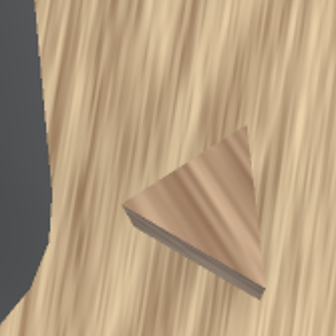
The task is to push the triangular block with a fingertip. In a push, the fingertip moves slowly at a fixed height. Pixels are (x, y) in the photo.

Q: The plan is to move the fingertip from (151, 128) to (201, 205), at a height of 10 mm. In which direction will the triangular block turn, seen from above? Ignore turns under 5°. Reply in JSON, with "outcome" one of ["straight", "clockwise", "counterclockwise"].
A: {"outcome": "straight"}
